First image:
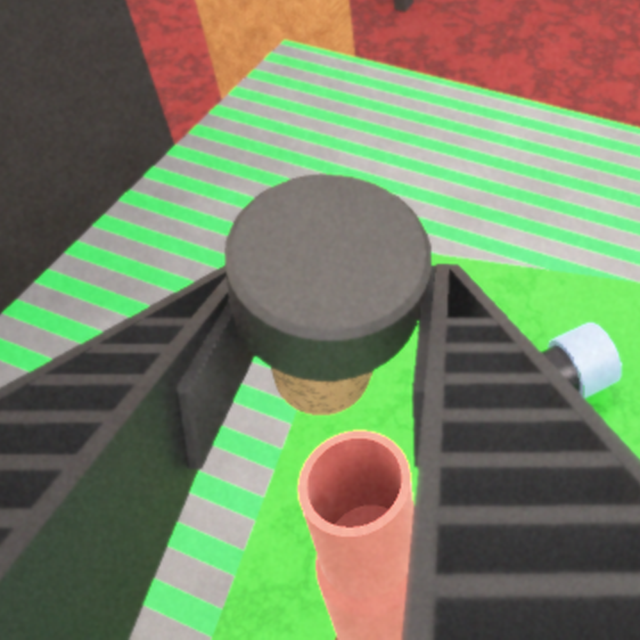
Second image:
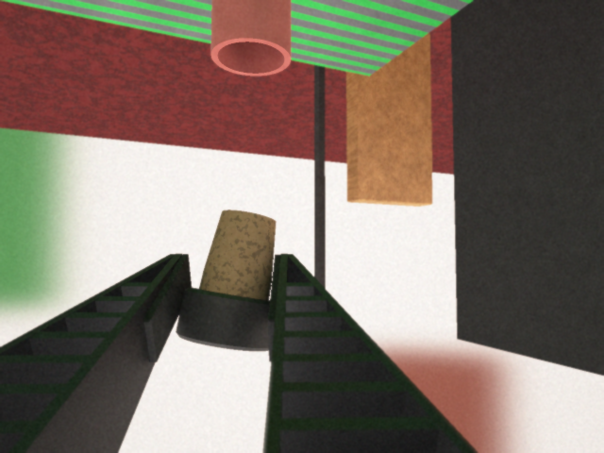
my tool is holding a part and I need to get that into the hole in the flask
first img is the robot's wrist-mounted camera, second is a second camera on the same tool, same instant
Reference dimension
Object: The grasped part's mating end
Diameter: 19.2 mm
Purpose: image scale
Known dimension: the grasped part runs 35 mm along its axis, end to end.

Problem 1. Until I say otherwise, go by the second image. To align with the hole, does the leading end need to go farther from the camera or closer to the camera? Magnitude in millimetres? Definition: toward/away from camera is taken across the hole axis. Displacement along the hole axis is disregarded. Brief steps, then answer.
The second image: leading end at (249, 217), hole at (251, 58)
The first image: leading end at (323, 371), hole at (354, 481)
Let g be the gap along the axis, d the offset away from the second image's camera, and s the offset to the right in the second image
s ≈ -0.2 mm
In the second image it looks 42.0 mm out along the axis: 0.9 g + 0.44 d = 42.0
In the first image it looks 18.3 mm out along the axis: 0.45 g + 0.83 d + 0.34 s = 18.3
Solving: g = 48.8 mm, d = -4.3 mm
Final answer: Farther, 4.3 mm
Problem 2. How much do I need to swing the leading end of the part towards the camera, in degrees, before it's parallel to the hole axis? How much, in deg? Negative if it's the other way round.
5
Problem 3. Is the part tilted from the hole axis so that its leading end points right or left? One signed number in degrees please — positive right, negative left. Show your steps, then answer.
Leading end at (249, 217)
30 mm back along its center line: (229, 322)
If it were straight, that would be at (248, 322)
The difference has a component of 19.0 px left
At about 3.63 px/mm, that's 19.0 / 3.63 = 5.2 mm
Its rear end leans asin(5.2 / 30) = 10° that way, so its leading end points right
Final answer: 10
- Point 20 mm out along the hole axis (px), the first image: (345, 434)
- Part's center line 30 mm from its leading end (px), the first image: (329, 269)
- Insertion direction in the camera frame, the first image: [-0.02, 0.70, 0.72]
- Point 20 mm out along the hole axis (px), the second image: (250, 123)
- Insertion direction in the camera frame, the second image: [0.00, -1.00, 0.06]
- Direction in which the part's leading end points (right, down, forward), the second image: [0.16, -0.97, 0.16]
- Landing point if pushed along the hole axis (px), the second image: (250, 51)
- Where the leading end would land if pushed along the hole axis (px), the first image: (351, 500)
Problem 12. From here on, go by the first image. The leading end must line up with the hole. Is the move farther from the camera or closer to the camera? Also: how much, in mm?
Farther, 4.1 mm
